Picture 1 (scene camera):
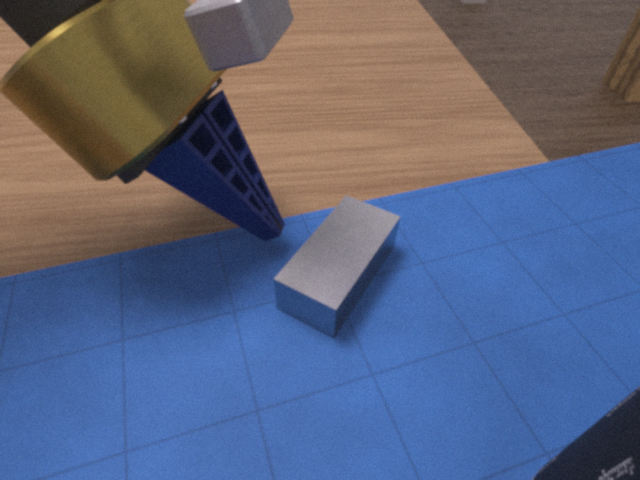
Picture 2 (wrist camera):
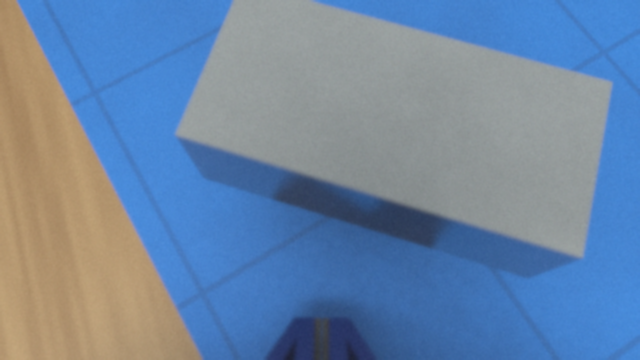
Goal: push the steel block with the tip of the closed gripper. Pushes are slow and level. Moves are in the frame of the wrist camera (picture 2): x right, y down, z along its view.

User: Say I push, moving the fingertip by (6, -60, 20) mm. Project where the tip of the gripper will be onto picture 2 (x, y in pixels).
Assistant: (345, 54)

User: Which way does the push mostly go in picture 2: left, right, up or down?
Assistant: up

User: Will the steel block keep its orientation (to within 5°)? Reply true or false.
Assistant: false
